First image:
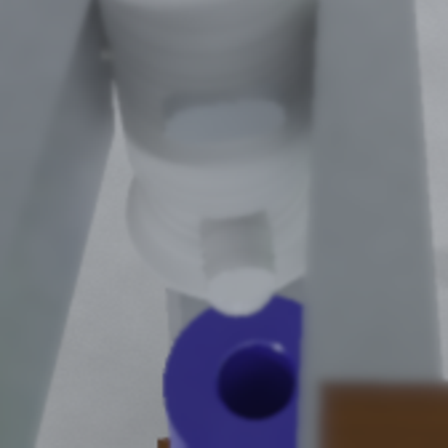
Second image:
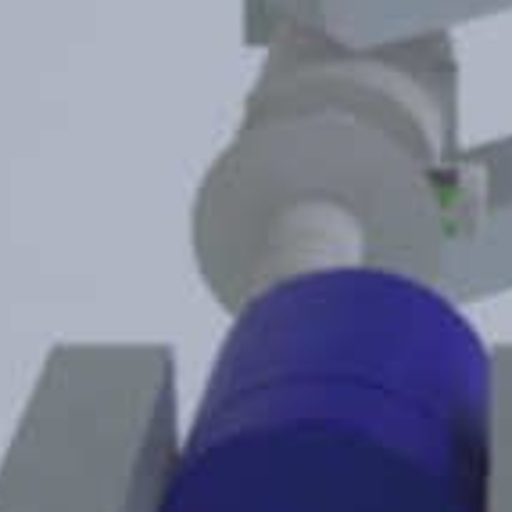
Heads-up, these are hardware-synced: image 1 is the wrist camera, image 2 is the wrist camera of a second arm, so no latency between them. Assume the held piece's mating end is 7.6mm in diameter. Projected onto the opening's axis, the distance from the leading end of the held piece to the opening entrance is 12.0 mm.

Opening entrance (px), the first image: (256, 380)
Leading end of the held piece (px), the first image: (239, 283)
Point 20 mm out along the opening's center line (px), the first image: (251, 296)
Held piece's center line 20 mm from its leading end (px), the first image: (229, 186)
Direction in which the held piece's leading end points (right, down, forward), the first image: [-0.01, 0.67, 0.74]
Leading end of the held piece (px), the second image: (295, 319)
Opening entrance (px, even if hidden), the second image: (354, 402)
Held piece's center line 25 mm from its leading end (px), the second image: (327, 197)
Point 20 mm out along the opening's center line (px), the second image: (379, 291)
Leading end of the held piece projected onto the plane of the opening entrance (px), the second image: (275, 388)
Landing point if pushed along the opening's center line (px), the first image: (242, 333)
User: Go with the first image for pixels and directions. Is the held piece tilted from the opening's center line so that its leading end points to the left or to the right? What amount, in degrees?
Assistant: 1° right
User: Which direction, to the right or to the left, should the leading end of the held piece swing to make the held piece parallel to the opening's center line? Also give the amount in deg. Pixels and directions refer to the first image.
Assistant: 1° left
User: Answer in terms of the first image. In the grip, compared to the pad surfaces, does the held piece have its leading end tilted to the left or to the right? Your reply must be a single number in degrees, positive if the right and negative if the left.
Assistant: 1
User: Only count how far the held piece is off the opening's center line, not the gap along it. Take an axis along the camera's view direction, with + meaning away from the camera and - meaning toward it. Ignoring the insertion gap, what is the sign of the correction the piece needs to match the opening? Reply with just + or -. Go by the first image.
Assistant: -
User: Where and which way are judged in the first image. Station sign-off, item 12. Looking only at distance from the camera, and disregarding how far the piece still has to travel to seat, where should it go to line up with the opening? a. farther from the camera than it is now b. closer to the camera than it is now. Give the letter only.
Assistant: b
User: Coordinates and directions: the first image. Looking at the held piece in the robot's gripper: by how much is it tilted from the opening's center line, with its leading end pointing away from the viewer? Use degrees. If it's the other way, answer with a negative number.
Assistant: -1
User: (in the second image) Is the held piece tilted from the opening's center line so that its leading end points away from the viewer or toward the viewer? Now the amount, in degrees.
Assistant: 1° away
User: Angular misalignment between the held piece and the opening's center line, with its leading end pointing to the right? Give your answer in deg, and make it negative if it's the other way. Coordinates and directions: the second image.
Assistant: 1
